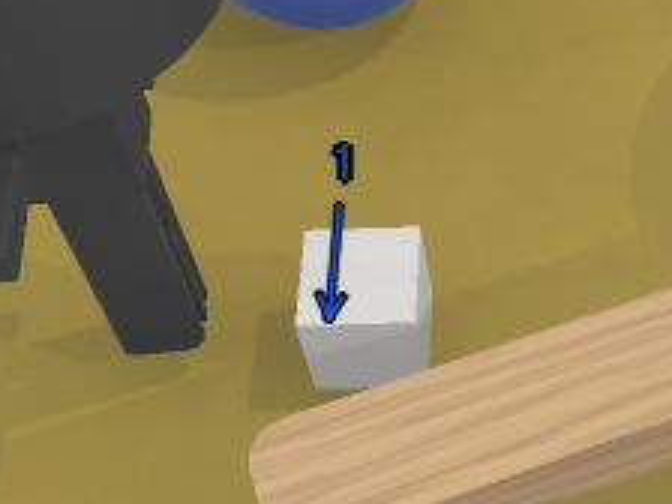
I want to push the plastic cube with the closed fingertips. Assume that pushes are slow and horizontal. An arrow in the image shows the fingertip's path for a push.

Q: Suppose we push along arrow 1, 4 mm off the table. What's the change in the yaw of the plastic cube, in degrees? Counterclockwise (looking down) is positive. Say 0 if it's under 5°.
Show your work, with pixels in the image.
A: The push goes from (339, 205) to (329, 318).
In the image, it goes mostly down.
The center of mass is at (367, 308). Projected to the push's height, it's at (372, 328).
The push's line passes left of the center of mass.
Pushing down, left of the center of mass, turns it counterclockwise.
Answer: 32
